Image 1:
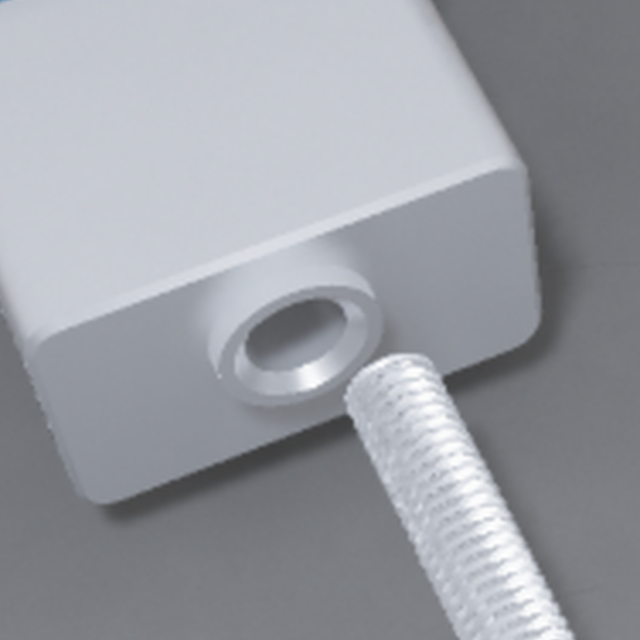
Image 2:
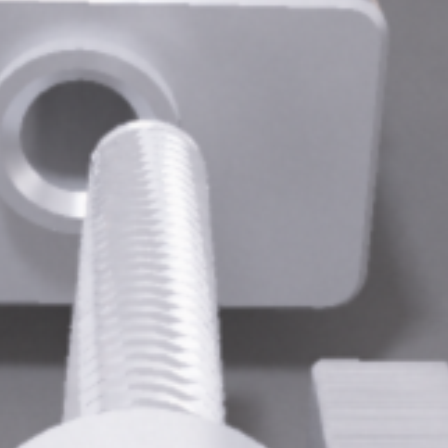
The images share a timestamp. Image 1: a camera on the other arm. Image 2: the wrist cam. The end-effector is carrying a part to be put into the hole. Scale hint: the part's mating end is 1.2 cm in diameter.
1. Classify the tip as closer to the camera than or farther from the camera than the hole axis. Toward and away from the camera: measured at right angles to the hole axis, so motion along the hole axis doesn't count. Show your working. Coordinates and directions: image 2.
Image 2: tip at [147, 172], hole at [80, 144]
Image 1: tip at [388, 384], hole at [301, 346]
Let g be the gap along the axis, d the offset away from image 2's camera, and s the offset to the right in image 2
s ≈ 7.1 mm
In image 2 it looks 1.9 mm out along the axis: 0.4 g + 0.92 d - 0.05 s = 1.9
In image 1 it looks 8.5 mm out along the axis: 0.8 g + 0.59 d + 0.11 s = 8.5
Solving: g = 11.5 mm, d = -2.6 mm
Final answer: closer

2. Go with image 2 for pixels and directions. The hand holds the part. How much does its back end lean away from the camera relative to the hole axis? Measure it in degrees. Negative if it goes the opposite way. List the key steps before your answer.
Tip at [147, 172]
30 mm back along its center line: [145, 322]
If it were straight, that would be at [145, 322]
The difference has a component of 0.0 px closer to the camera
At about 10.58 px/mm, that's 0.0 / 10.58 = 0.0 mm
Its back end leans asin(0.0 / 30) = 0° that way
Final answer: 0

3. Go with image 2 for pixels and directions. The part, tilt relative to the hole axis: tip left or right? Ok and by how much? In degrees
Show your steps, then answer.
Tip at [147, 172]
30 mm back along its center line: [145, 322]
If it were straight, that would be at [145, 322]
The difference has a component of 0.0 px right
At about 12.21 px/mm, that's 0.0 / 12.21 = 0.0 mm
Its back end leans asin(0.0 / 30) = 0° that way
Final answer: 0°

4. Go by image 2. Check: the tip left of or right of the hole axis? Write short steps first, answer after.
Tip at [147, 172], hole at [80, 144]
Gap along the axis ≈ 11.4 mm
Pushed straight in, it lands at [148, 129]
Its miss has a component of 66.8 px right
Scale that way ≈ 9.35 px/mm
Offset = 66.8 / 9.35 = 7.1 mm
Final answer: right
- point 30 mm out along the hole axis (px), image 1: [391, 532]
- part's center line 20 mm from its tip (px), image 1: [451, 509]
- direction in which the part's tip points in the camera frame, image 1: [-0.41, -0.75, 0.52]
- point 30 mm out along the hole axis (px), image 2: [64, 276]
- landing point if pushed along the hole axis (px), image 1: [354, 316]

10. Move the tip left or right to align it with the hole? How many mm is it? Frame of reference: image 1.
7.5 mm left

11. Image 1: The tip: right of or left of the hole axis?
right
